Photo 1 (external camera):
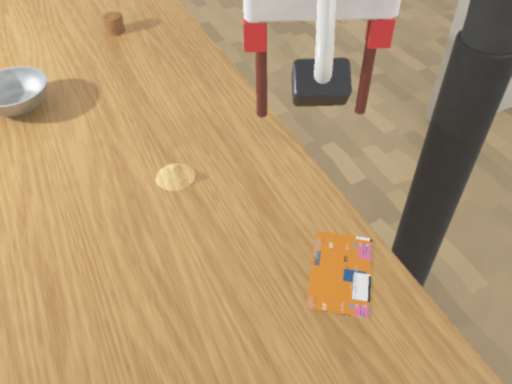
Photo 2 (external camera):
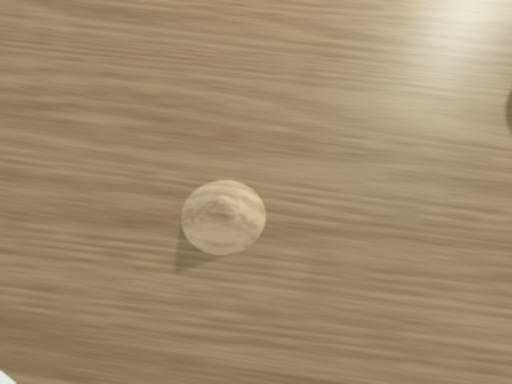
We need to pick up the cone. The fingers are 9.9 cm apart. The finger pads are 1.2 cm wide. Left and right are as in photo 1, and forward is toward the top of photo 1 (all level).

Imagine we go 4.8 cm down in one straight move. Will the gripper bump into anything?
Yes
